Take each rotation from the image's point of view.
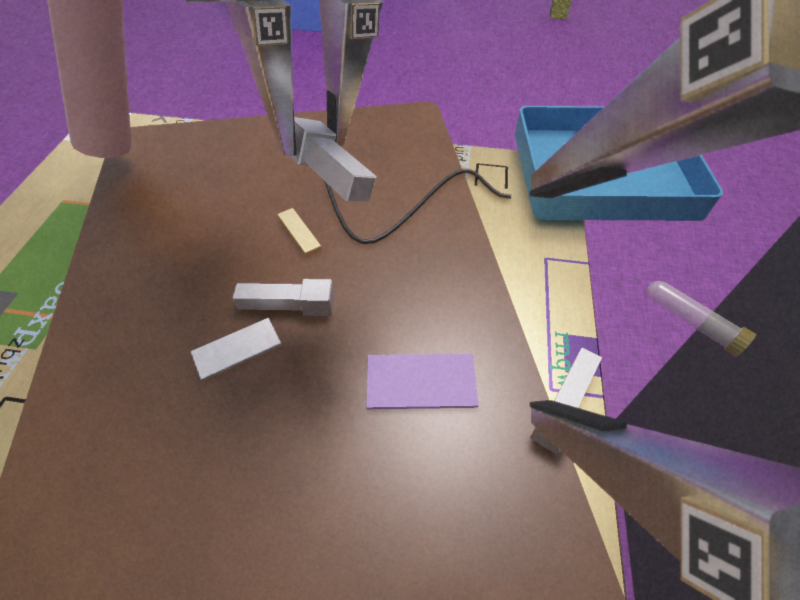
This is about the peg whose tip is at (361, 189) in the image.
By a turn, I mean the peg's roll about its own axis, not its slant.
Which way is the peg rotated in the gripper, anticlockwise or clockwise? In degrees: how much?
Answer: clockwise, 16.0°

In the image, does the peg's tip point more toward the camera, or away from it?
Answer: toward

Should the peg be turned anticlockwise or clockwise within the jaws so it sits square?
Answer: anticlockwise
